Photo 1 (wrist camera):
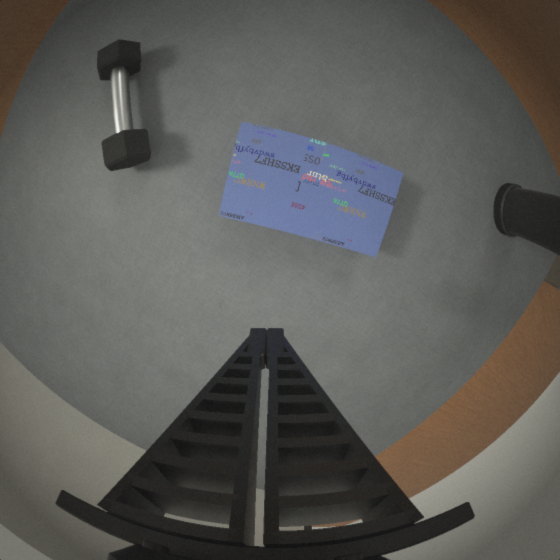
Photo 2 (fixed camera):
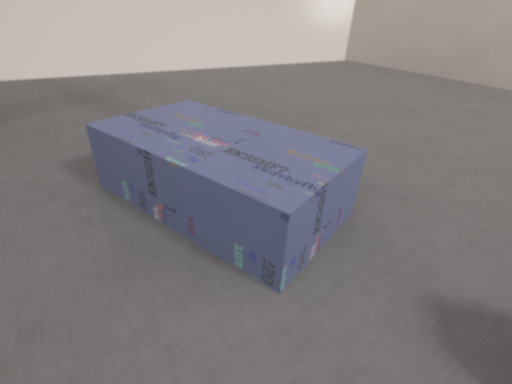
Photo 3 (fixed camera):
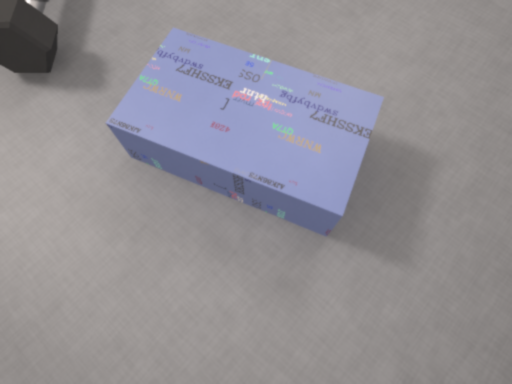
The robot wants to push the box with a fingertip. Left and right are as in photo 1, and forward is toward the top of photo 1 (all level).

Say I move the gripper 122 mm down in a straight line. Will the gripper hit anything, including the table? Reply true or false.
false
